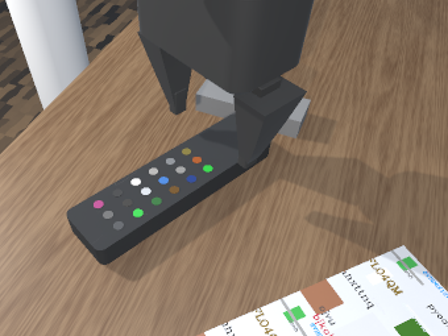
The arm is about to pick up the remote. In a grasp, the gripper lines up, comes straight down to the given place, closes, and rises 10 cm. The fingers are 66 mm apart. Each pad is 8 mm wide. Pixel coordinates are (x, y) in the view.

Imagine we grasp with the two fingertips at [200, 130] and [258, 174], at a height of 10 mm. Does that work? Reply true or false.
true
